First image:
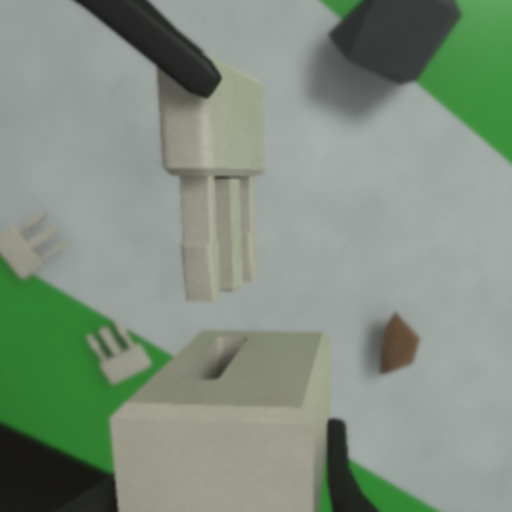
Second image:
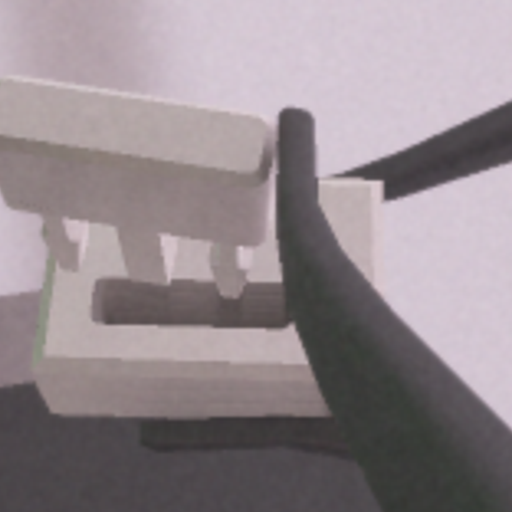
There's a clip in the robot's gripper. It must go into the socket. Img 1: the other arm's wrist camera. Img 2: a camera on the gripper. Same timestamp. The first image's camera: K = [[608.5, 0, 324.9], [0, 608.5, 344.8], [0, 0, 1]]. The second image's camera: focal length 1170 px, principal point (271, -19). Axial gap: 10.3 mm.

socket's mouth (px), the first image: (217, 355)
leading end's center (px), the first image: (224, 289)
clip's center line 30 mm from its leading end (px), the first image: (217, 93)
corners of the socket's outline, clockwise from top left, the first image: (217, 336), (248, 337), (217, 380), (178, 379)
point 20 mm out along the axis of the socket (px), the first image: (212, 231)
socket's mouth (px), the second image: (191, 302)
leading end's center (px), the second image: (153, 264)
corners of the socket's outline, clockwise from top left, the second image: (94, 276), (292, 282), (291, 329), (88, 323)
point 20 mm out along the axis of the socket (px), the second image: (183, 237)
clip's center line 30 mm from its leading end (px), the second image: (129, 143)
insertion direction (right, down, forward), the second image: [-0.01, 0.57, 0.82]
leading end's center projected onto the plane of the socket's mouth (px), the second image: (159, 296)
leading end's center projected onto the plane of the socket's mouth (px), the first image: (227, 349)

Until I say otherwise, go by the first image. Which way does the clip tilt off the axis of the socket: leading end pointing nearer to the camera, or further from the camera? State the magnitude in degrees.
0°

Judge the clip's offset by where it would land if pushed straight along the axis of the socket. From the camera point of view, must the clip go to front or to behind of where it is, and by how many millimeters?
To front, 3.7 mm

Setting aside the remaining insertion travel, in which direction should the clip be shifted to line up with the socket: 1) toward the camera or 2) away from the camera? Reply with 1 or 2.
1

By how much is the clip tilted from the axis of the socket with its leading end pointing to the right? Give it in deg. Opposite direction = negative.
0

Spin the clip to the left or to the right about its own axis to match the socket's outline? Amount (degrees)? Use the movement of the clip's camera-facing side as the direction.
right, 8°

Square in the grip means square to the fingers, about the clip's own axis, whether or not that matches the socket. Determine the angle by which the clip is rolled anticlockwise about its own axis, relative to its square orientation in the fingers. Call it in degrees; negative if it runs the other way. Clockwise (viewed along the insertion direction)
-8
